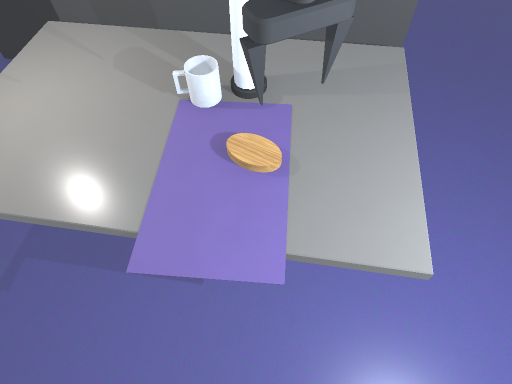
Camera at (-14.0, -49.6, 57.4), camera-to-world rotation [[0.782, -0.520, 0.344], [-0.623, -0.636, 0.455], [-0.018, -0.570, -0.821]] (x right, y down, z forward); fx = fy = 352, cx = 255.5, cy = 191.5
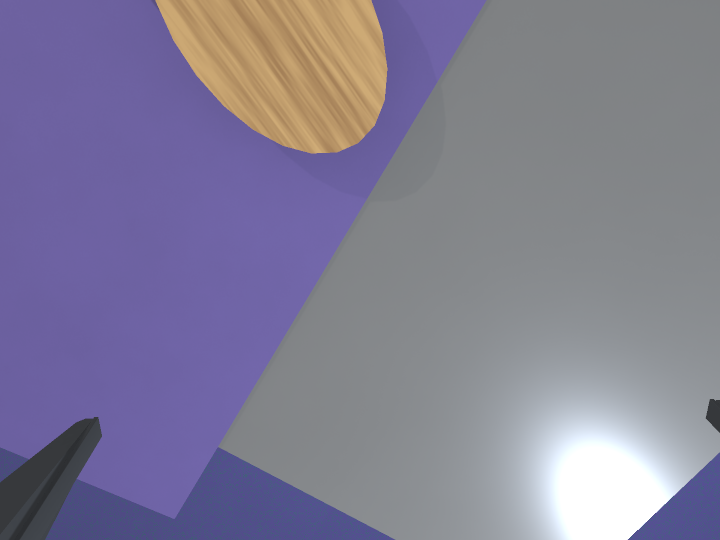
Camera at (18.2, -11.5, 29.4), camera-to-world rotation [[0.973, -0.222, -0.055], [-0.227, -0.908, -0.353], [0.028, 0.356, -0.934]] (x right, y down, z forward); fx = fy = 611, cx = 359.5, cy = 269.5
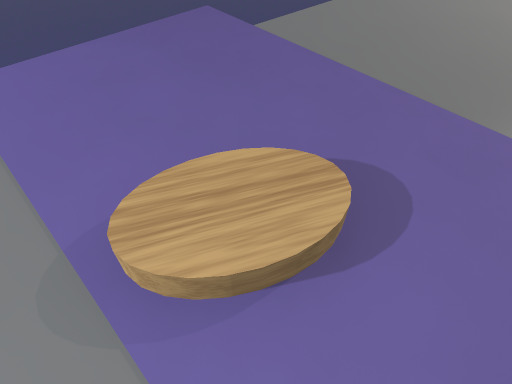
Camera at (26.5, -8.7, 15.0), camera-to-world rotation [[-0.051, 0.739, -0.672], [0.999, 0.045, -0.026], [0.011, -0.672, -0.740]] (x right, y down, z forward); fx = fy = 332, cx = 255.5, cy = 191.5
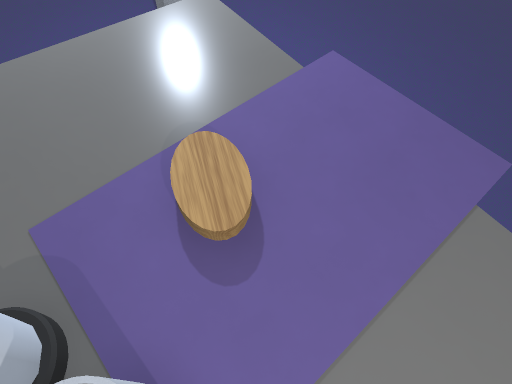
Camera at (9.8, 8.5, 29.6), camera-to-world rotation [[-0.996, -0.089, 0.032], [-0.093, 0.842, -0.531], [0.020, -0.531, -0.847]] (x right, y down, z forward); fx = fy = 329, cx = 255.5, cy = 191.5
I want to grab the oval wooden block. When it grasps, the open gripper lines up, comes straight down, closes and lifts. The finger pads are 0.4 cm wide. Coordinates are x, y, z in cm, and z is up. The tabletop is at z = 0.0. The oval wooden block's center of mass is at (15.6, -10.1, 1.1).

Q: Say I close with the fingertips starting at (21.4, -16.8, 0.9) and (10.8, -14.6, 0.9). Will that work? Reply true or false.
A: false
